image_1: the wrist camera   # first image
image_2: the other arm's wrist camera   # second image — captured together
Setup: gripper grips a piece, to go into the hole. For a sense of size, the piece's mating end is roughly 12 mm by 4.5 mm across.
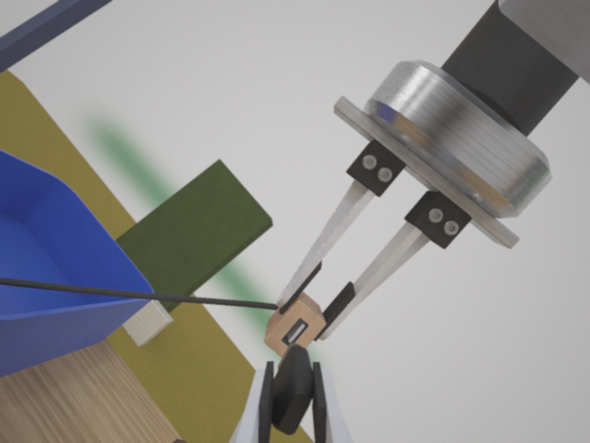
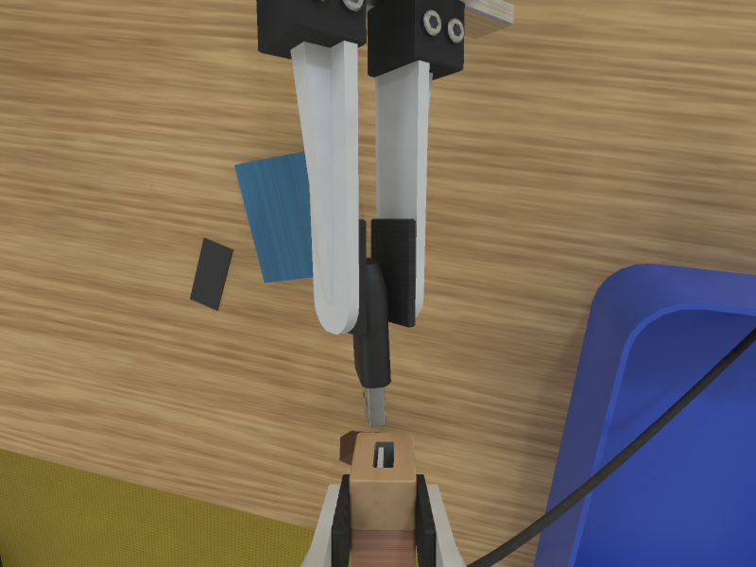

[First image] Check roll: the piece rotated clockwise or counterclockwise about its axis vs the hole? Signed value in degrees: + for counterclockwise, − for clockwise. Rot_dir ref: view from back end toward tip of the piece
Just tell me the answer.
12
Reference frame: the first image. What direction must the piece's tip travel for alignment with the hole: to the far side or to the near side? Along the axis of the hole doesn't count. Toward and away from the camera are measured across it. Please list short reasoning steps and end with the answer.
The first image: tip at (289, 356), hole at (295, 332)
The second image: tip at (374, 417), hole at (384, 454)
Let g be the gap along the axis, d the offset away from the first image's camera, and s the offset to the right in the first image
s ≈ -2.9 mm
In the first image it looks 8.8 mm out along the axis: 0.29 g + 0.96 d + 0.03 s = 8.8
In the second image it looks 9.5 mm out along the axis: 0.87 g + 0.38 d - 0.33 s = 9.5
Solving: g = 6.7 mm, d = 7.2 mm
So: Near side
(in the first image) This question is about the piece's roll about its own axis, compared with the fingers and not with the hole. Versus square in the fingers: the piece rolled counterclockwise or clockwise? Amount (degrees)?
27° clockwise
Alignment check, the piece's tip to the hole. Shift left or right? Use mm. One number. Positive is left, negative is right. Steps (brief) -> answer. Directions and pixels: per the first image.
Tip at (289, 356), hole at (295, 332)
Gap along the axis ≈ 6.8 mm
Pushed straight in, it lands at (289, 350)
Its miss has a component of 6.7 px left
Scale that way ≈ 2.35 px/mm
Offset = 6.7 / 2.35 = 2.9 mm
So: -2.9
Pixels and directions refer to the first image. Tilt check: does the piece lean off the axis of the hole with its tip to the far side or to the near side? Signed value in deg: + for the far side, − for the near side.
-1
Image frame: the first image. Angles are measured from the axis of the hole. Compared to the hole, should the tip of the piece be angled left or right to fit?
Right.
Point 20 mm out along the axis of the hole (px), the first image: (296, 349)
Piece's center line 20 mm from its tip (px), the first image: (291, 378)
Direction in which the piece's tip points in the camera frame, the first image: [-0.07, -0.02, 1.00]
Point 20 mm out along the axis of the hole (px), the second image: (383, 381)
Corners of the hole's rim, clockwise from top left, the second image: (375, 441), (394, 441), (393, 467), (372, 467)
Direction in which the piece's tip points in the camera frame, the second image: [0.05, 0.98, 0.17]
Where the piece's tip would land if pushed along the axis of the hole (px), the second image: (374, 439)
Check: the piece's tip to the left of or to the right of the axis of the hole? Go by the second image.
Left
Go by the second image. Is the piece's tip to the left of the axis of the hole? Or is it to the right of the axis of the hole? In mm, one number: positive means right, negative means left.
-2.5
